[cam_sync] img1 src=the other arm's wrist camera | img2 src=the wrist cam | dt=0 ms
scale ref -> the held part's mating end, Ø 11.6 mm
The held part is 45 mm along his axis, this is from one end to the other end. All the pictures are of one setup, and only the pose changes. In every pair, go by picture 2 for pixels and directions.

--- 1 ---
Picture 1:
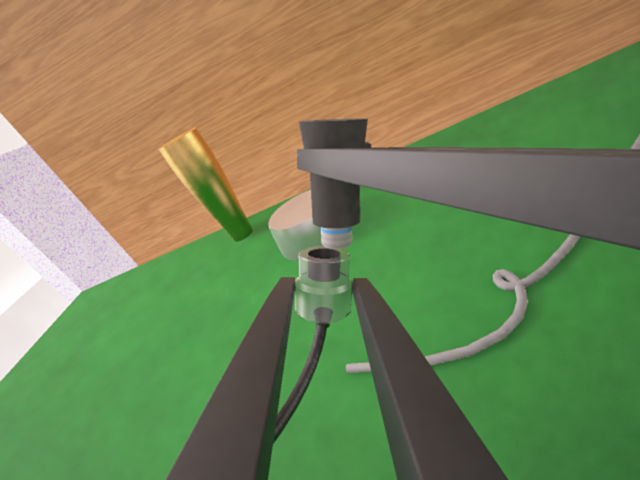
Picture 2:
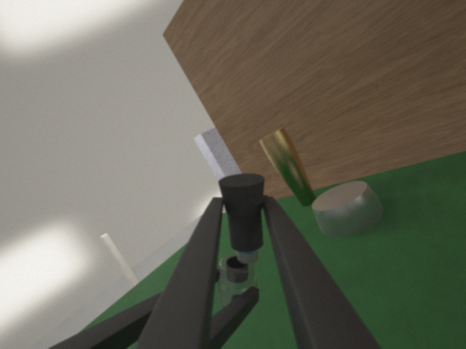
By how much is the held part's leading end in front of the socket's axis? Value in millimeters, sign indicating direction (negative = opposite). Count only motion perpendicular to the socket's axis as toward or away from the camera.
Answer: 0.1
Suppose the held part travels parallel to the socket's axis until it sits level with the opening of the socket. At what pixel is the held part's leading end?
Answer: [248, 262]
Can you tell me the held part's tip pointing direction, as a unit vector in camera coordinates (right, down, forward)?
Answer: [0.09, 0.96, 0.26]

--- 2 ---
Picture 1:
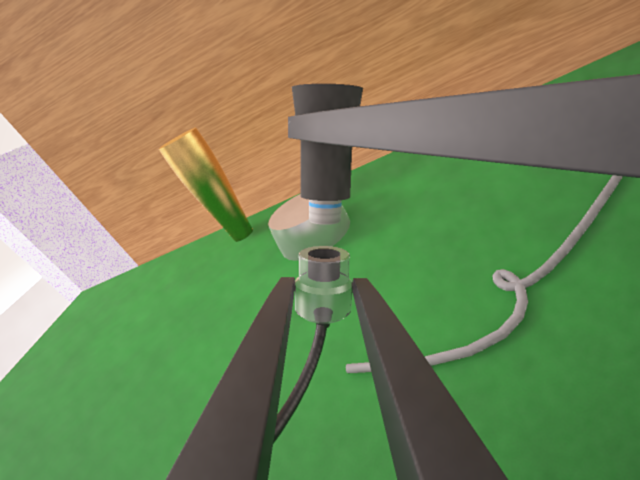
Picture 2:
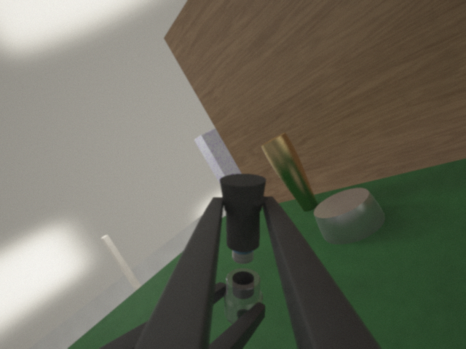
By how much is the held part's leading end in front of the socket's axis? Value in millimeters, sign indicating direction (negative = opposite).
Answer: 0.0
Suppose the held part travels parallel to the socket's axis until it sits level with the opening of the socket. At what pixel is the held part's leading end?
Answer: [243, 277]
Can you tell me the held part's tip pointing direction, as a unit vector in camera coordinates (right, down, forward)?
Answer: [0.01, 0.97, 0.25]
